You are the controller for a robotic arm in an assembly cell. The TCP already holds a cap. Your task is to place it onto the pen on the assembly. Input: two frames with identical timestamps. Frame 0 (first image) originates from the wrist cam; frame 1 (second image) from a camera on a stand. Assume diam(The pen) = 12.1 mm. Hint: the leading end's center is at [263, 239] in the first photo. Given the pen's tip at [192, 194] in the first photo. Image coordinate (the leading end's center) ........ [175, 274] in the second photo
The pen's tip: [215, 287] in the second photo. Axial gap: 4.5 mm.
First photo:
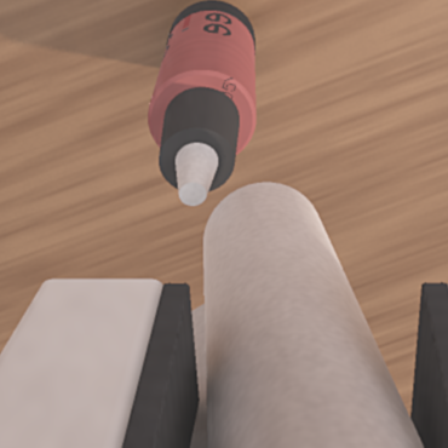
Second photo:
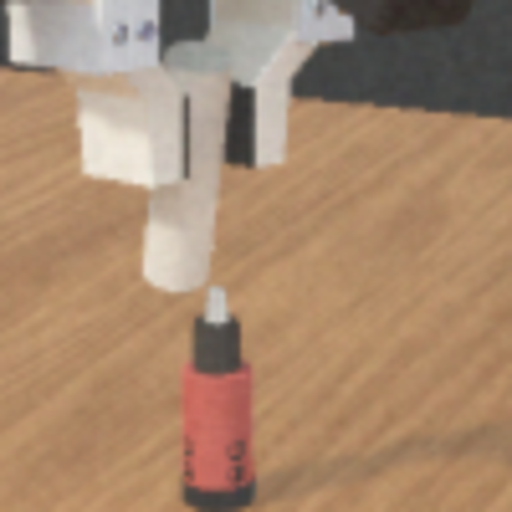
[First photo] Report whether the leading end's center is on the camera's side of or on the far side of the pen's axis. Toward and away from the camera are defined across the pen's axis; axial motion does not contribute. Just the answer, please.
Far side
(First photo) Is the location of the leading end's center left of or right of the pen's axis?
Right
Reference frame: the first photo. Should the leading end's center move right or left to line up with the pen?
Left
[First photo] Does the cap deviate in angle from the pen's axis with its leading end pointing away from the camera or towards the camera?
Away
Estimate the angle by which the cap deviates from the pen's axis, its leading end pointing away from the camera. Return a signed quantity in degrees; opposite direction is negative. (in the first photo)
15
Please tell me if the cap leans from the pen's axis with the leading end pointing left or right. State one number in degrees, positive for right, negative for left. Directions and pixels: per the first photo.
-4
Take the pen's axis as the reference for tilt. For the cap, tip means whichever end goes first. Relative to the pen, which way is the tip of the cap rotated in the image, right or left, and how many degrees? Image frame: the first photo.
Left, 4 degrees
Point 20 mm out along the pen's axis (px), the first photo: [178, 307]
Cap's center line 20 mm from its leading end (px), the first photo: [282, 324]
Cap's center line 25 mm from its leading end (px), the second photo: [185, 181]
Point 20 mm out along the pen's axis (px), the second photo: [214, 206]
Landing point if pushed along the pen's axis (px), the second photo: [175, 293]
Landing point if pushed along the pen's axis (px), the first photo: [262, 217]
